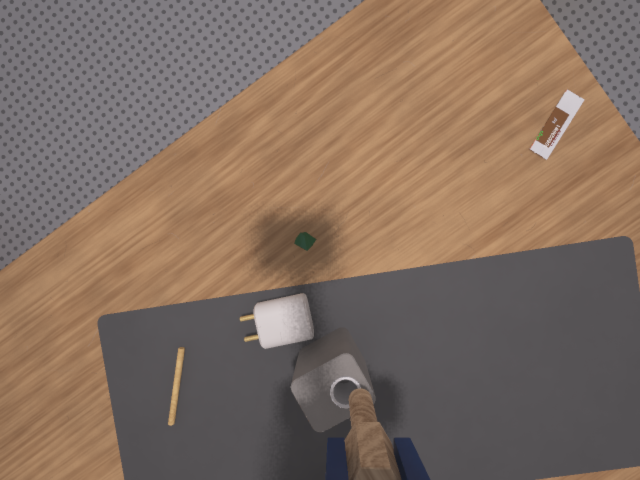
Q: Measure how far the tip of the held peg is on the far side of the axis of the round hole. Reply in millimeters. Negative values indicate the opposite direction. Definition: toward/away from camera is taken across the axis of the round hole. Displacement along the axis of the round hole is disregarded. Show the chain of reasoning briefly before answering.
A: Tip at (360, 399), round hole at (345, 392)
Gap along the axis ≈ 7.9 mm
Pushed straight in, it lands at (359, 394)
Its miss has a component of 2.8 px further from the camera
Scale that way ≈ 1.34 px/mm
Offset = 2.8 / 1.34 = 2.1 mm
Answer: 2.1

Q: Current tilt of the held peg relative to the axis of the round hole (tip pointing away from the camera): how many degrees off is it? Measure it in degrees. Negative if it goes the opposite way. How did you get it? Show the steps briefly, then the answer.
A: If it were straight, the held peg would be seen about 29° from end-on
It's seen about 29° from end-on
Its back end leans 29 - 29 = 0°
Answer: 0

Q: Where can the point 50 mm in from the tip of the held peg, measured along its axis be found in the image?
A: (368, 449)

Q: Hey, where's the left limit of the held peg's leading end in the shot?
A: (348, 401)

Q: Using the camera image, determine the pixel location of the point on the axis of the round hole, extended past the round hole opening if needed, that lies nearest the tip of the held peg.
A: (346, 398)

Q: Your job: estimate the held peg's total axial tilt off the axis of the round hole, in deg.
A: 1°
